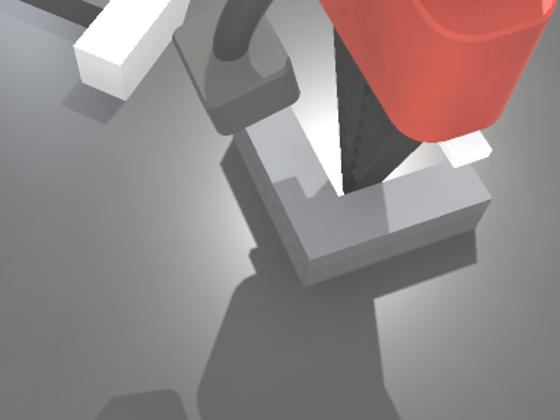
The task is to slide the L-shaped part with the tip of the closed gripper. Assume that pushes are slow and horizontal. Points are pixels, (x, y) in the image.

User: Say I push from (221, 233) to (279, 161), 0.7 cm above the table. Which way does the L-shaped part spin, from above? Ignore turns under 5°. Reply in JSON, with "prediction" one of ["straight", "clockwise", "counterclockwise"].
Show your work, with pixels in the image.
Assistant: In the image, it goes mostly up.
The center of mass is at (340, 196). Projected to the push's height, it's at (338, 205).
The push's line passes left of the center of mass.
Pushing up, left of the center of mass, turns it clockwise.
Answer: {"prediction": "clockwise"}
